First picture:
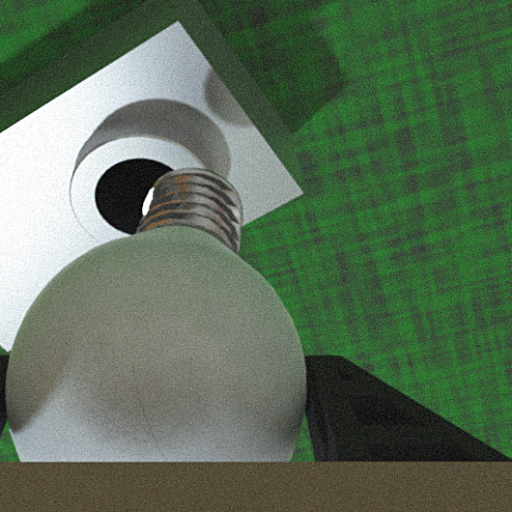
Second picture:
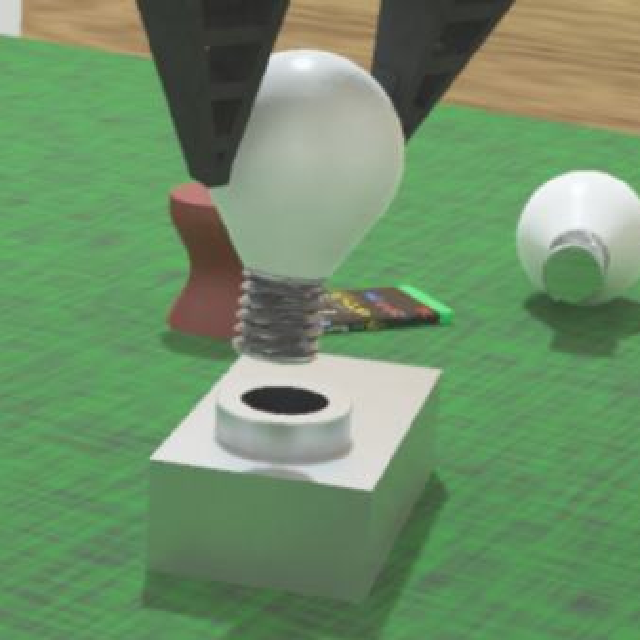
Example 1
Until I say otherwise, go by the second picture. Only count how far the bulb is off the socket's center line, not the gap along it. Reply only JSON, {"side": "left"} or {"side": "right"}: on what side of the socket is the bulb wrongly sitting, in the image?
{"side": "left"}
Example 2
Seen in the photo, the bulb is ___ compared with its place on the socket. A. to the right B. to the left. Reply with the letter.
B
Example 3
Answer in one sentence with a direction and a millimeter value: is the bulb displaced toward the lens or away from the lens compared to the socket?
It is displaced 12.5 mm toward the lens.
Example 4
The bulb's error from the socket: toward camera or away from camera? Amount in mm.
Toward camera, 12.5 mm.
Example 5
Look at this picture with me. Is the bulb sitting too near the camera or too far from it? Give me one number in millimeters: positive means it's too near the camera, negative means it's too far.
+12.5 mm
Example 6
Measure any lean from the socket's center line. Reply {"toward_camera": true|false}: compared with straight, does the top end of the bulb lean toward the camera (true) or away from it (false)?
{"toward_camera": false}
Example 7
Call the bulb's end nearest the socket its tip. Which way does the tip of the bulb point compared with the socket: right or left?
Left
